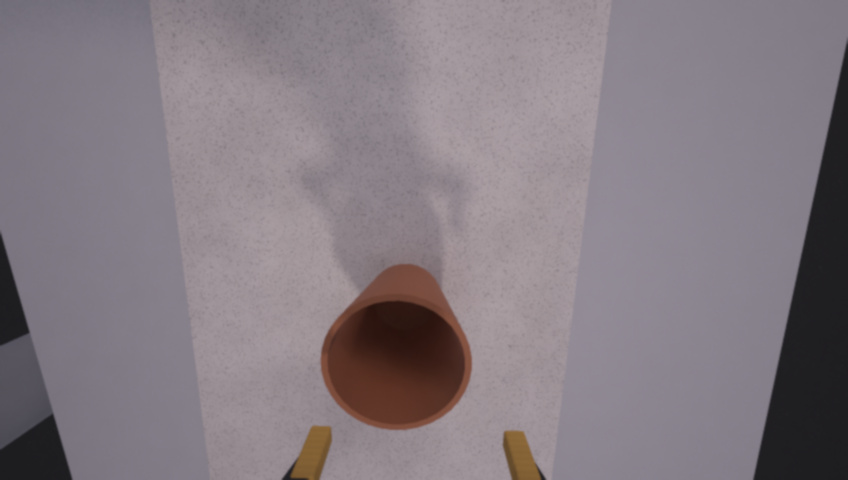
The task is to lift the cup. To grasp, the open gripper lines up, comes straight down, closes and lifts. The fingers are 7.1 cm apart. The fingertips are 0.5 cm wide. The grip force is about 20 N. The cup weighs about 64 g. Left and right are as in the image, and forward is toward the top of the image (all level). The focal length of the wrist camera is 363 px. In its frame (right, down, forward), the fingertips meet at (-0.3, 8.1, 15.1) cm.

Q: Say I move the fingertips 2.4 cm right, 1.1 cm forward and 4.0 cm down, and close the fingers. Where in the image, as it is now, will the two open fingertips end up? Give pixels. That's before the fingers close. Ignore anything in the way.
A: (397, 358) and (534, 362)

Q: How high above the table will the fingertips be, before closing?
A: 8.6 cm

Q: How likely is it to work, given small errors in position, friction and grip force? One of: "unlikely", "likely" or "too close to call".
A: too close to call
